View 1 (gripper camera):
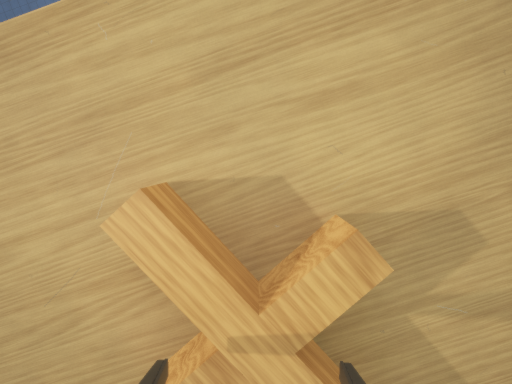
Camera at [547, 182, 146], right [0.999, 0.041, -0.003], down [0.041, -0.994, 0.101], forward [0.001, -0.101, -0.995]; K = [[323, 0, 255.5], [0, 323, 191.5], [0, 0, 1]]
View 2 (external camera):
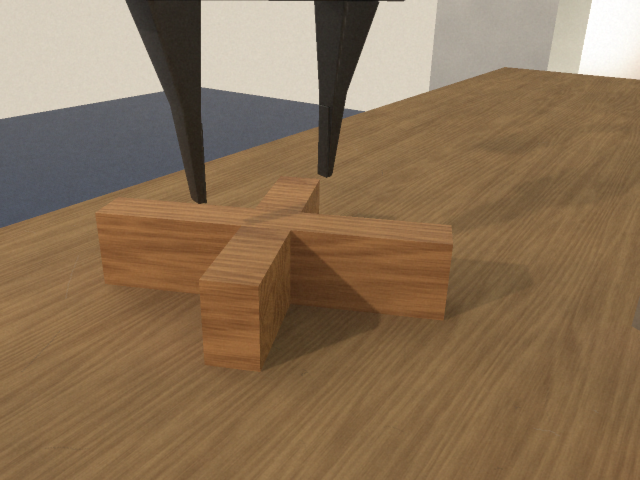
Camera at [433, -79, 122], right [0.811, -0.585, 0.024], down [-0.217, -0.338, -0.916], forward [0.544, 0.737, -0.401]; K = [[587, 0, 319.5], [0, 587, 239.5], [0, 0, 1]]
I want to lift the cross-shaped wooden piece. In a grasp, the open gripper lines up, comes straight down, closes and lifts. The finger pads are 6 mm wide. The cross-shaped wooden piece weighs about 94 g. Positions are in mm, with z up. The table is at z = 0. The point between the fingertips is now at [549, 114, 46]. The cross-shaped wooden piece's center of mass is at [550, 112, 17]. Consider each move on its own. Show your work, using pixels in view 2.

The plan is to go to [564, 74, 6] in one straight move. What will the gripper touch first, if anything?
Path of the gripper's tip: [266, 187] to [354, 304]
Height above the table: 46 mm to 6 mm
After 19 mm, a finger hits the cross-shaped wooden piece at [229, 241].
Answer: The cross-shaped wooden piece

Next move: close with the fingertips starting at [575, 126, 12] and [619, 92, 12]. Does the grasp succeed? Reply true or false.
Open fingertips: [302, 241] and [423, 245]
Their height above the table: 12 mm
Way in: a finger hits the cross-shaped wooden piece at [303, 196].
Answer: false
